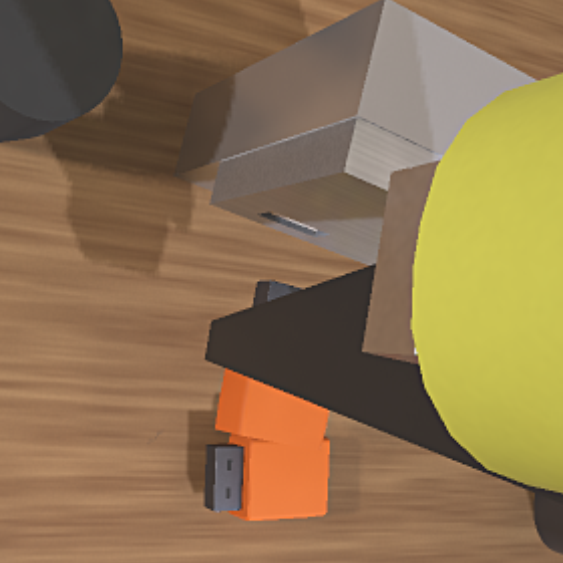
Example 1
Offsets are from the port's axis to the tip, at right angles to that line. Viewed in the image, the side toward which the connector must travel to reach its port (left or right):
Left

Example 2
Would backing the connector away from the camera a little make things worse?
No

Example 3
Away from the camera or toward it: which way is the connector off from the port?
toward

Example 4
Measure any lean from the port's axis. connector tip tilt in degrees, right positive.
-3
